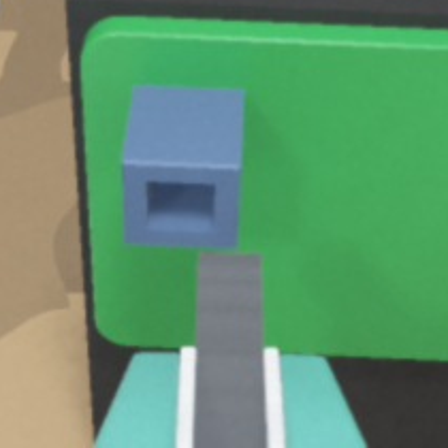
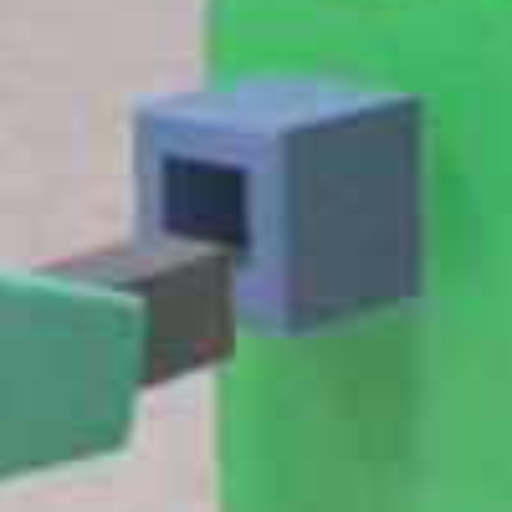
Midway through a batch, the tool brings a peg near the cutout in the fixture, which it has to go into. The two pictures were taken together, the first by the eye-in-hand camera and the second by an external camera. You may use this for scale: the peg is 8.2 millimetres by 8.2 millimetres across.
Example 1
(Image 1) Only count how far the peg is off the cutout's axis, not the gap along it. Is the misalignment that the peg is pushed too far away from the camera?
Yes
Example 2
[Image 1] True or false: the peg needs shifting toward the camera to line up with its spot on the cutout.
True
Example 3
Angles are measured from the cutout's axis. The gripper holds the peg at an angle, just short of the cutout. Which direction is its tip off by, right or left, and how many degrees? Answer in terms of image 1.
Left, 2.2 degrees
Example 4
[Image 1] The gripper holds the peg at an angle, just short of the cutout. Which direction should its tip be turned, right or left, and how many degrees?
Right, 2.2 degrees
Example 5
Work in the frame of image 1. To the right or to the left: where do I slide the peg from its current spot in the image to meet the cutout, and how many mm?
To the left, 7 mm
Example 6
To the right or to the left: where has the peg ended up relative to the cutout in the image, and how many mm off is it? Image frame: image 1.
To the right, 7 mm
